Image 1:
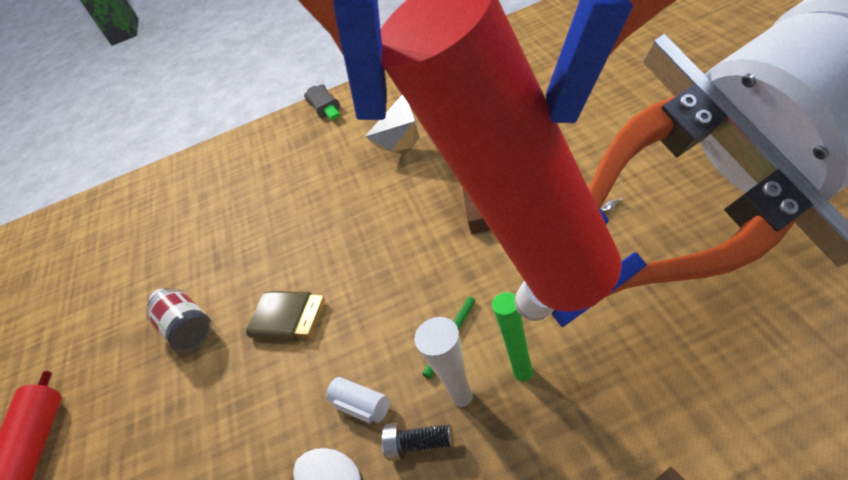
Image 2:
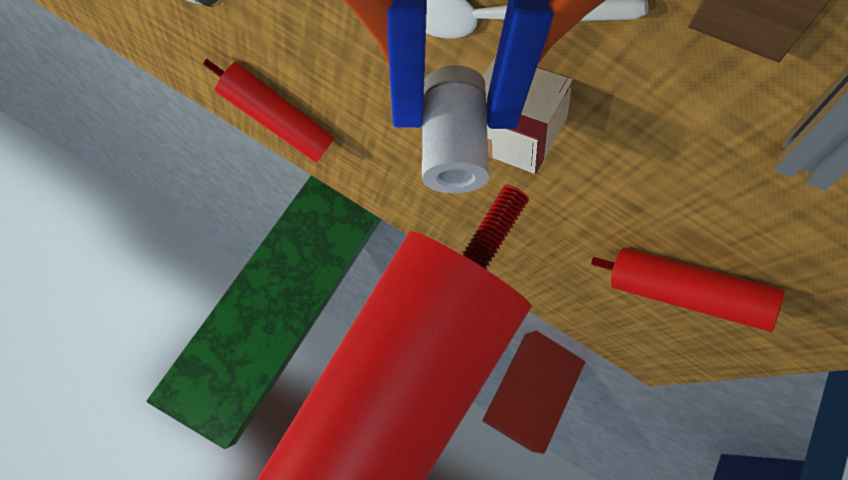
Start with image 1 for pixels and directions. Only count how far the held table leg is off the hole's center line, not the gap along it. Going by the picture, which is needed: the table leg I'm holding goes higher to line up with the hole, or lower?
higher

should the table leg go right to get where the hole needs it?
no

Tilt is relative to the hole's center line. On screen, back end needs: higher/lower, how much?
Lower, 18°

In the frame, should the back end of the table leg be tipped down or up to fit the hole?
down

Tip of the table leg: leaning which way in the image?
Right

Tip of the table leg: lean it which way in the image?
Left
